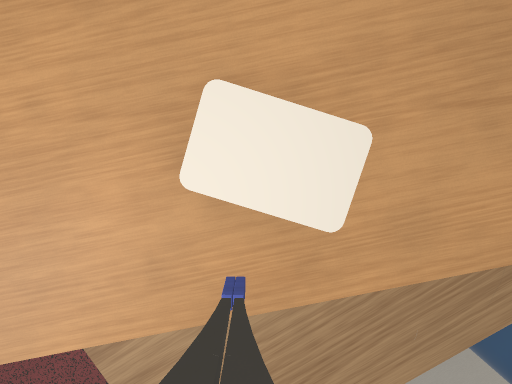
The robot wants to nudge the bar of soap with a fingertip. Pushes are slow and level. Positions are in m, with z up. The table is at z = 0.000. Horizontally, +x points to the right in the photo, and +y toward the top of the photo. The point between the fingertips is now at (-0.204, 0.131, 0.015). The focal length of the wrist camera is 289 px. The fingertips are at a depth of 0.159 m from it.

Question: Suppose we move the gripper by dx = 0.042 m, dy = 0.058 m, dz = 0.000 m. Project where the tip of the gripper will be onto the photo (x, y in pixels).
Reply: (314, 177)

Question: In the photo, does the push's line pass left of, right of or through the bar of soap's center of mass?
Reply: Right of it

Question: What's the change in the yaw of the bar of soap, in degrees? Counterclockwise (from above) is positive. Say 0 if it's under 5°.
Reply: 29

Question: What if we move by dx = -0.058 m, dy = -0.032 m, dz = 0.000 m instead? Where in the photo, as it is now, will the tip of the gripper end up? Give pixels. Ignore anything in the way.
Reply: (132, 338)
